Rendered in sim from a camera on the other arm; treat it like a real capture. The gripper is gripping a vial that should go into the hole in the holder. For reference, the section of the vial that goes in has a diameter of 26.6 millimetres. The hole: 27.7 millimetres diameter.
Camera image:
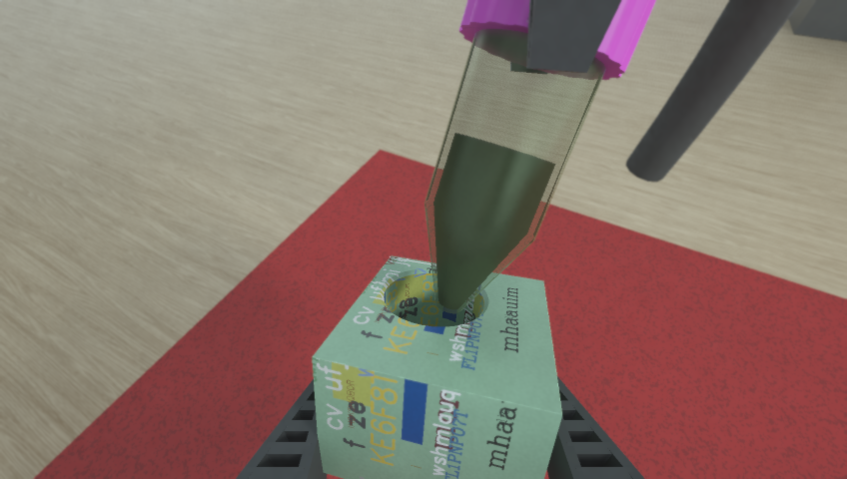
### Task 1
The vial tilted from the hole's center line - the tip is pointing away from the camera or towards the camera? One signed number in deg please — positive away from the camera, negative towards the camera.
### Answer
-4
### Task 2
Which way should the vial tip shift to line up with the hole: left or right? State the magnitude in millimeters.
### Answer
left, 4 mm
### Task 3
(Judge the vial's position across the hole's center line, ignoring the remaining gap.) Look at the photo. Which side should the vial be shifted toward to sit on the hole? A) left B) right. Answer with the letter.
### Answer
A
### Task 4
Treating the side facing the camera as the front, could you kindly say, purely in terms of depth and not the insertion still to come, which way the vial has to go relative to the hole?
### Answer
Toward the back
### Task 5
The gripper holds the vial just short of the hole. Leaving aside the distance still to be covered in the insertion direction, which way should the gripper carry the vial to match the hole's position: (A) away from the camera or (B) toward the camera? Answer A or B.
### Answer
A
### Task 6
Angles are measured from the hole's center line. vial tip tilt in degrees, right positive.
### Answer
-12
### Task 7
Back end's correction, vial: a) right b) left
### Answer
b
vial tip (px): (448, 306)
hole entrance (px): (434, 293)
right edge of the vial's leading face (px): (460, 309)
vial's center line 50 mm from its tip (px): (519, 104)
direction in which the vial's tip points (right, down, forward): [-0.28, 0.91, 0.32]
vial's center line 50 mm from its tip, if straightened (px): (470, 94)
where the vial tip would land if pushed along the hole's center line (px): (447, 310)
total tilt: 13°
